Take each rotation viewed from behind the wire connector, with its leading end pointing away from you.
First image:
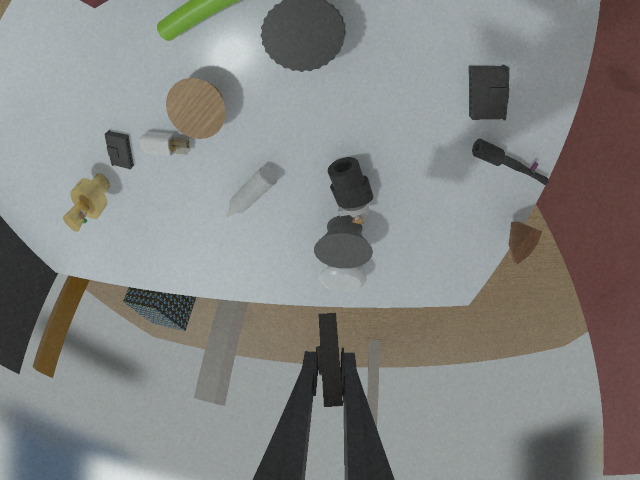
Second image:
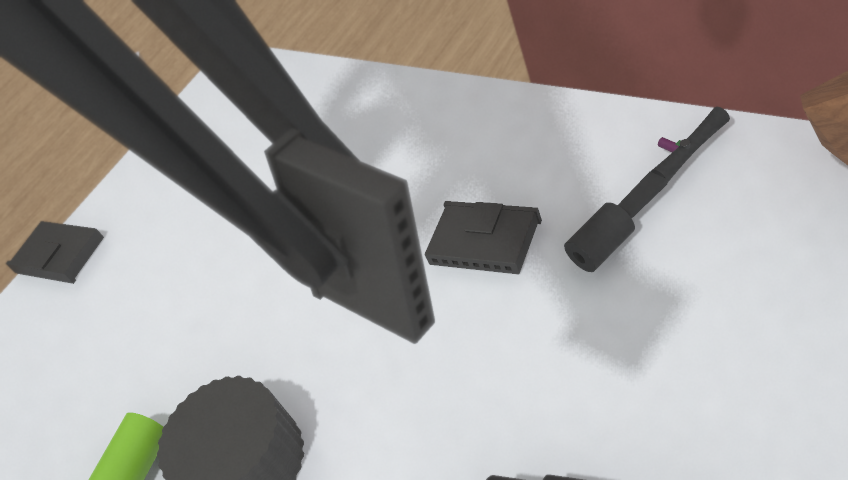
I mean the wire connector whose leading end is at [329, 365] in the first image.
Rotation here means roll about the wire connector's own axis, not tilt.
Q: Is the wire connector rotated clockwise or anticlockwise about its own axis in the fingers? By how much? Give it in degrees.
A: Anticlockwise, 6 deg

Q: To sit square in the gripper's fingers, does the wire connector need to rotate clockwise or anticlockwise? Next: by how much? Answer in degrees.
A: Clockwise, 6 deg
